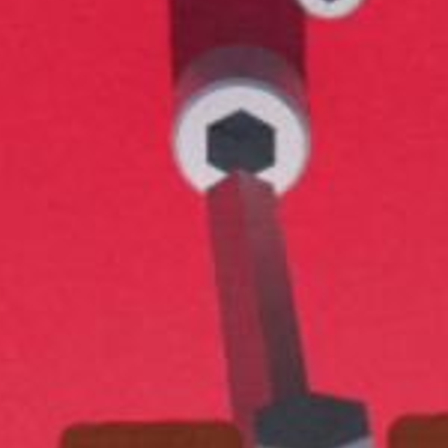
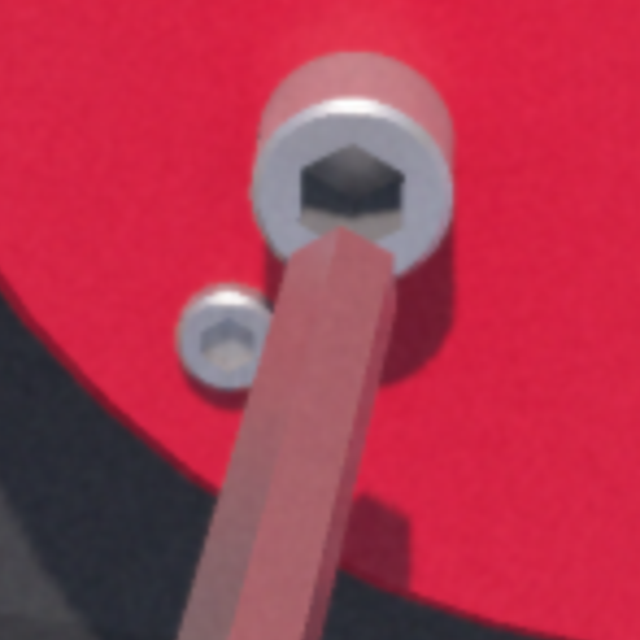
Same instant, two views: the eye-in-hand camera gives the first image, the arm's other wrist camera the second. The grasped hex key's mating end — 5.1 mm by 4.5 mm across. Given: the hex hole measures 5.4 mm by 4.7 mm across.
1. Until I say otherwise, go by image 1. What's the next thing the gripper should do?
Tilt the grasped hex key's rear end 4 deg left, pivoting on its leading end. Twist it 5 deg clockwise, as seen from its rear end. Then slide it straight in.
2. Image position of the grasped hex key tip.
[240, 202]
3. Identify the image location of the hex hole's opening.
[240, 145]
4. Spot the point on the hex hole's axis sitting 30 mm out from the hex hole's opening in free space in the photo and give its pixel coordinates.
[239, 368]
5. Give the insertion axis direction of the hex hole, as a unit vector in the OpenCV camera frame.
[-0.07, -0.56, 0.82]
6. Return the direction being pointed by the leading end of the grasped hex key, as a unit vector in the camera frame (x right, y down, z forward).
[-0.14, -0.57, 0.81]
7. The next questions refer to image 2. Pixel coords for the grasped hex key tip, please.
[344, 278]
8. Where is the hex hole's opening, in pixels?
[351, 199]
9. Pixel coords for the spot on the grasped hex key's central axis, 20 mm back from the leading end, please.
[289, 486]
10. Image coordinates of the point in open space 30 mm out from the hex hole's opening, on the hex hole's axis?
[322, 507]
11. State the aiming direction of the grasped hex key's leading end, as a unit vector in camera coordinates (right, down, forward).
[0.09, -0.55, 0.83]
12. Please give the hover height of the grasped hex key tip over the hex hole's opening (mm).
9
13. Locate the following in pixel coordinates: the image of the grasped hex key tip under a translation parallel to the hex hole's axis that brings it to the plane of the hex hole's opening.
[351, 199]
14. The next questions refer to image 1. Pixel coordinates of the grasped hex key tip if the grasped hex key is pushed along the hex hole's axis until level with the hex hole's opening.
[240, 145]
